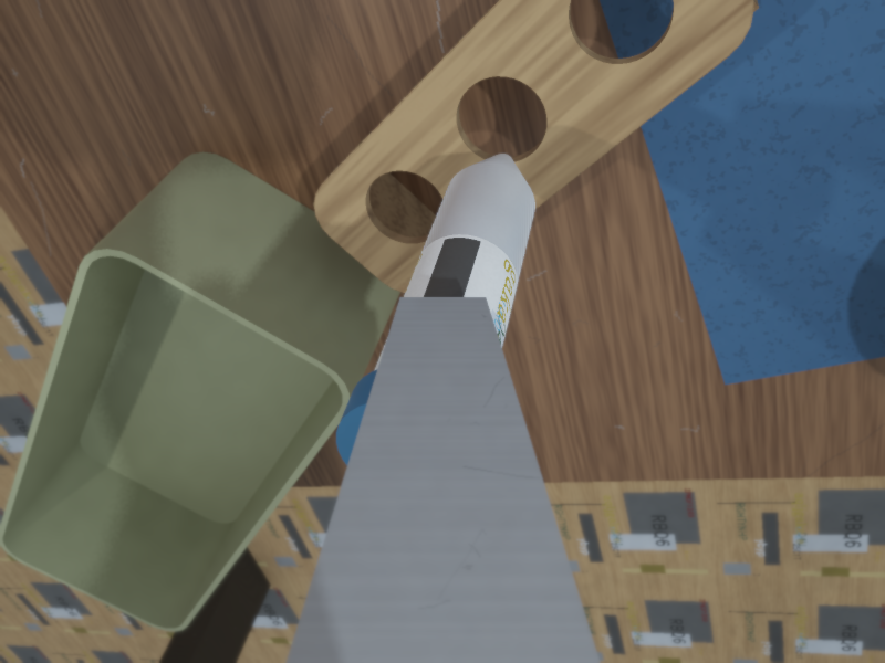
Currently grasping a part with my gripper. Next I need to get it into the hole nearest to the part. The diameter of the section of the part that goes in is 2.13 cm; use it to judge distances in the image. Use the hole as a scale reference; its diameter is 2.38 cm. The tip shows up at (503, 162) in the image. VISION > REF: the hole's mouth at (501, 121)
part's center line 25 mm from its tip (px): (485, 217)
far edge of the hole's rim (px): (487, 160)
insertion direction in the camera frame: [0.21, -0.62, 0.76]
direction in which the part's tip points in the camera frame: [0.21, -0.66, 0.72]
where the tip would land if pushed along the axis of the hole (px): (510, 142)

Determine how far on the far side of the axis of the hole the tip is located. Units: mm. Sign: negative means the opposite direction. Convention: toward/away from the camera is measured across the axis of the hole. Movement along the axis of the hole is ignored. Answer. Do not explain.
5

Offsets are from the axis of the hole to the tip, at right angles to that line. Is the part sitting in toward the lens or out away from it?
out

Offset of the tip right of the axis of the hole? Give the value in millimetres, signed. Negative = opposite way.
4

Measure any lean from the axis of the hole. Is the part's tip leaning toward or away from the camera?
It's leaning toward the camera.
